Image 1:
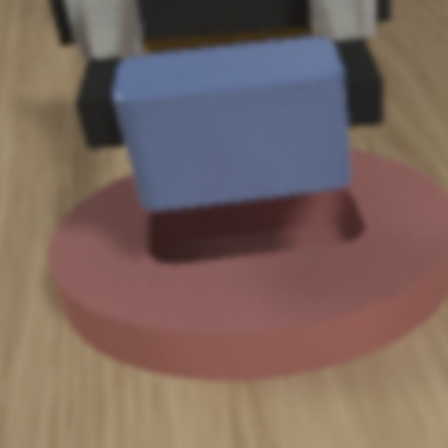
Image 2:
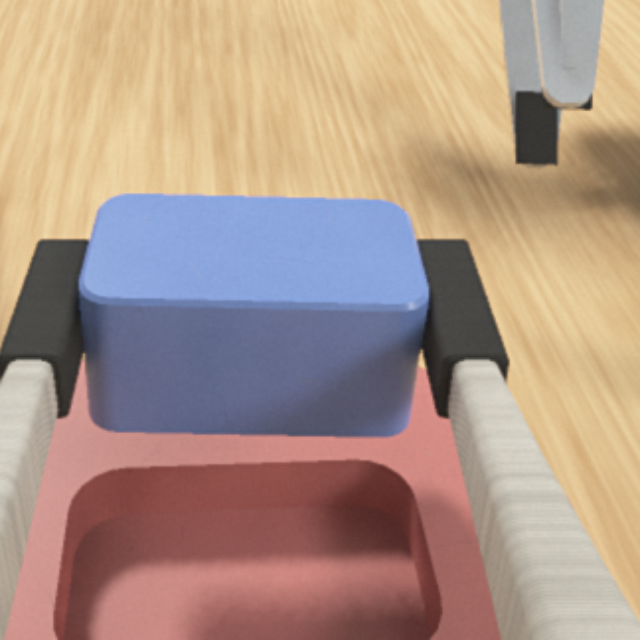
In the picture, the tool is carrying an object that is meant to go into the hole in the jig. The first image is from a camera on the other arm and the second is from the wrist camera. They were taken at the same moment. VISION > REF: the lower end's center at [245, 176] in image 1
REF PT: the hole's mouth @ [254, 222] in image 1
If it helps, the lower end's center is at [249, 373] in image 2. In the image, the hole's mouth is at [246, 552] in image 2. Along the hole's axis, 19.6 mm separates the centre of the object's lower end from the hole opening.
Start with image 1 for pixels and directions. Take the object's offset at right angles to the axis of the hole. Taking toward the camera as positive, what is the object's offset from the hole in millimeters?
17.5 mm
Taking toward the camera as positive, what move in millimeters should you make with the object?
-17.5 mm
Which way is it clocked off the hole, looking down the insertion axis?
Clockwise
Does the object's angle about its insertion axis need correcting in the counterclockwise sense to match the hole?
Yes.
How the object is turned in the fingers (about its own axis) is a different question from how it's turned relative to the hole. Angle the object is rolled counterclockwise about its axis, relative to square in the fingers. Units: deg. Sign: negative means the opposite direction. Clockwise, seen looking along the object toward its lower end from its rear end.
0.0
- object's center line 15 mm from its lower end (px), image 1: [234, 110]
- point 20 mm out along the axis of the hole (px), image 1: [243, 145]
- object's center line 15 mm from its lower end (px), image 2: [252, 296]
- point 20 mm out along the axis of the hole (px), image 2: [246, 456]
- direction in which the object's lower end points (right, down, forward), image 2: [-0.03, 0.87, 0.50]
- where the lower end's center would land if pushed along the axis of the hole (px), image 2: [249, 463]
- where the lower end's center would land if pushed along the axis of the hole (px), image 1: [256, 254]
